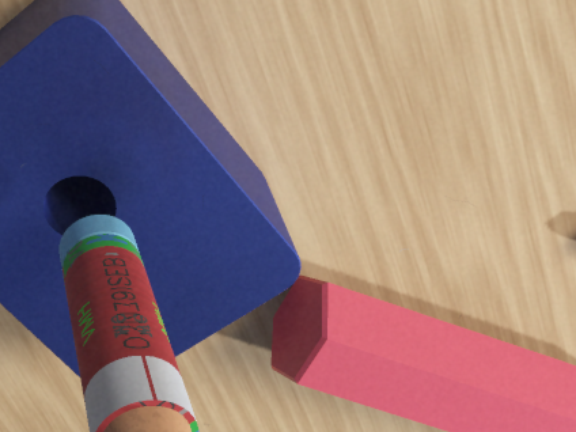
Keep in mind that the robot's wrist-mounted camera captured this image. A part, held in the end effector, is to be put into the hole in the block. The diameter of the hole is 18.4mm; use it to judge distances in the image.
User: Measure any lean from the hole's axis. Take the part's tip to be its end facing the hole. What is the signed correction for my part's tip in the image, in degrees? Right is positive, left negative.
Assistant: 8°
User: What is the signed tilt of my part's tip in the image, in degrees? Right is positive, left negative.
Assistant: -8°
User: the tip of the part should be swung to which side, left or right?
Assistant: right
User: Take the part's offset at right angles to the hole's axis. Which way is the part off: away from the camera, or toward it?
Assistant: away
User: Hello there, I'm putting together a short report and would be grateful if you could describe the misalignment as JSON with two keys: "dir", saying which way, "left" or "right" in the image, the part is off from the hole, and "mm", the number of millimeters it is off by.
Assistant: {"dir": "right", "mm": 4.2}
